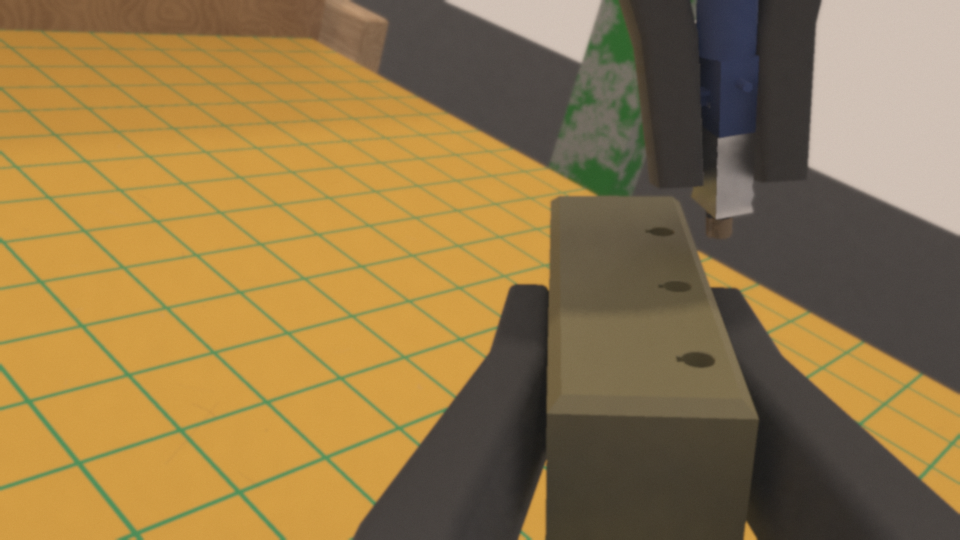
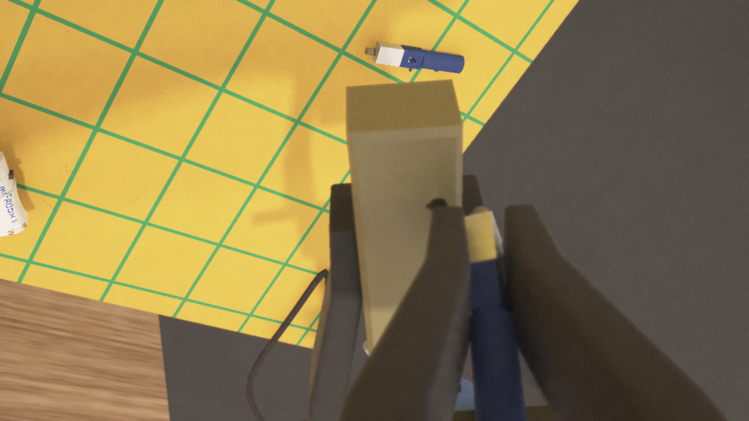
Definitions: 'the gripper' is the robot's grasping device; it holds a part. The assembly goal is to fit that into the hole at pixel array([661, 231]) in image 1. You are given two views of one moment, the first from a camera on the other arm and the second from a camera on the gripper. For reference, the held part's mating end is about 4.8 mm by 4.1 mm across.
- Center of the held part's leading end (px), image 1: [720, 234]
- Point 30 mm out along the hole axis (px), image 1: [671, 75]
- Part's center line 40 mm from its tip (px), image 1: [726, 21]
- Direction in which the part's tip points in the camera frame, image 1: [0.10, 0.88, 0.47]
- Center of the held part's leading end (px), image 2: [480, 211]
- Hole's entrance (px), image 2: [438, 206]
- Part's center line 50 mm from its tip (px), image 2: [497, 382]
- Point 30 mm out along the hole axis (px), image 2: [451, 290]
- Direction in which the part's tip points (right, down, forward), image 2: [0.04, -0.68, 0.73]
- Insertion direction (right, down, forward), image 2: [-0.03, -0.62, 0.78]
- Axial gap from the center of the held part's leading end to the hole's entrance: 0.4 mm
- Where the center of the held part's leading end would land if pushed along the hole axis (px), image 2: [480, 210]
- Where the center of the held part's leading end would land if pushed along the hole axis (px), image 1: [720, 236]
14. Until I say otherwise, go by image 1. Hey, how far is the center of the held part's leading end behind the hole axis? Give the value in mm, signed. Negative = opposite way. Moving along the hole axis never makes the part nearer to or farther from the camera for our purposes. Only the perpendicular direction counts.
-0.7
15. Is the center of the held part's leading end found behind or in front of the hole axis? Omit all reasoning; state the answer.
In front
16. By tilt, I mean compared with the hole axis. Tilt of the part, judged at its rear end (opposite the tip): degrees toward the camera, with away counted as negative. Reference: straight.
5°
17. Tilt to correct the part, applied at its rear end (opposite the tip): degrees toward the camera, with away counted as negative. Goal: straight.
-5°
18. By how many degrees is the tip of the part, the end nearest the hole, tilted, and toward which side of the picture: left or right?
3° to the right
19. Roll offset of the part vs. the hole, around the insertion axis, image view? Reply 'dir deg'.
ccw 16
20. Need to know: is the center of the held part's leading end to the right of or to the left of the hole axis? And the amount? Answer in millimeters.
Right, 11.0 mm
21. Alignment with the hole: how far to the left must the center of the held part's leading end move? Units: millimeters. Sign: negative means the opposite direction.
11.0
